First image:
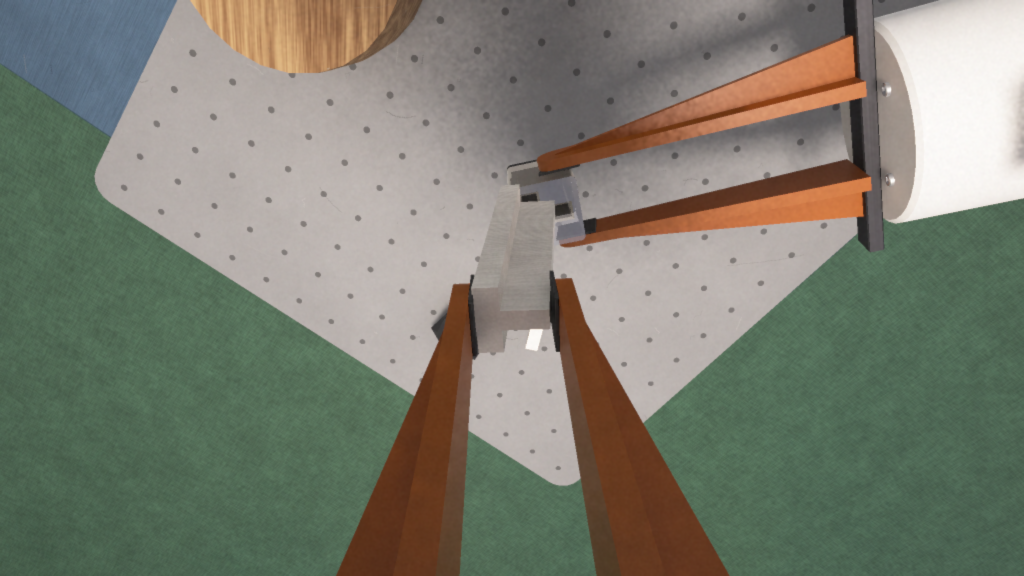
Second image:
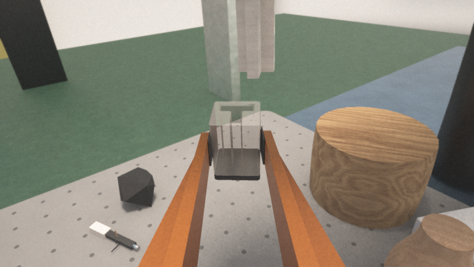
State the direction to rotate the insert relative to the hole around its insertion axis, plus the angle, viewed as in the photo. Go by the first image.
counterclockwise, 7.6°

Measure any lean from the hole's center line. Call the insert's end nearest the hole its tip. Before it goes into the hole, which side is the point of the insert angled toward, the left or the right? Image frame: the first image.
It's angled toward the right.

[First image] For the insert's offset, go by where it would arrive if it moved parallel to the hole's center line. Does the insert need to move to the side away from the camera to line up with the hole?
Yes

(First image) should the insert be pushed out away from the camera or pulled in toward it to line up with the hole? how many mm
pushed out away from the camera, 10.9 mm

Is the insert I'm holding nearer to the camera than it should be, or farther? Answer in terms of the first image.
It's nearer than it should be.

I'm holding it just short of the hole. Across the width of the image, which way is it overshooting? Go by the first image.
To the left.
